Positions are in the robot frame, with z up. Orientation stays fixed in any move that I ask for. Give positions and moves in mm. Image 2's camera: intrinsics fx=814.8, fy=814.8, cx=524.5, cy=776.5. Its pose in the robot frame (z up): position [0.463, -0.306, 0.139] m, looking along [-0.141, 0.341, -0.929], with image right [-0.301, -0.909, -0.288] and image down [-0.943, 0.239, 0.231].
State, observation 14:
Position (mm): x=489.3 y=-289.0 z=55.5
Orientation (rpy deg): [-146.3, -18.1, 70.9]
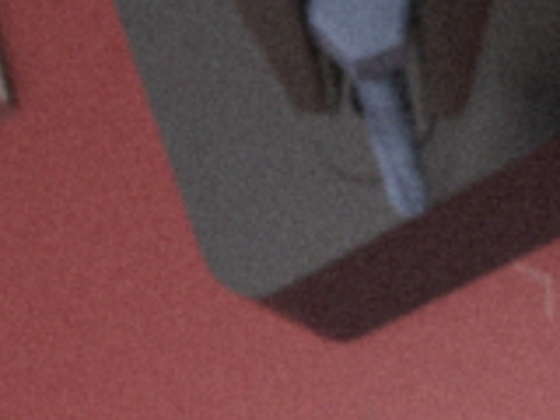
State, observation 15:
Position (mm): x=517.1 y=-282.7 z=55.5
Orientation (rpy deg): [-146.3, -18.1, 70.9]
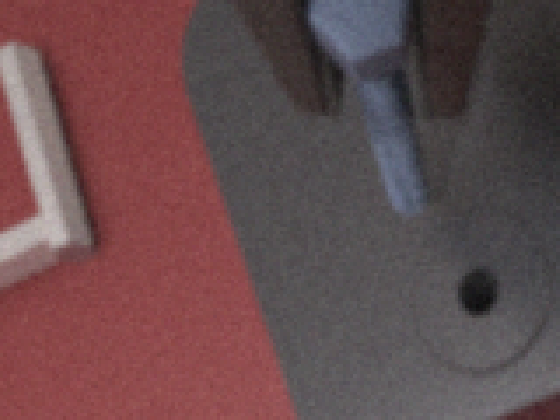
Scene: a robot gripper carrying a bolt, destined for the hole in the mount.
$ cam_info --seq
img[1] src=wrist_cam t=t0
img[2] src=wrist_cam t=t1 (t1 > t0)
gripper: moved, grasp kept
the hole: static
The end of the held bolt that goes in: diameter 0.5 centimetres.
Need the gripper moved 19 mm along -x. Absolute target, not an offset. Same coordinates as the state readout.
x=498.1 y=-282.7 z=55.5
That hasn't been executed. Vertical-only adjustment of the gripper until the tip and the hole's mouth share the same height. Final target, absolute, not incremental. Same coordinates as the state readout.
x=517.1 y=-282.7 z=48.8
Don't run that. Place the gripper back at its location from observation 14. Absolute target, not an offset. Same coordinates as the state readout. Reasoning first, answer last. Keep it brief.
Now at x=517.1 y=-282.7 z=55.5
Move by x=-27.8 y=-6.3 z=0.0
x: 517.1 - 27.8 = 489.3
y: -282.7 - 6.3 = -289.0
z: 55.5 + 0.0 = 55.5
Answer: x=489.3 y=-289.0 z=55.5
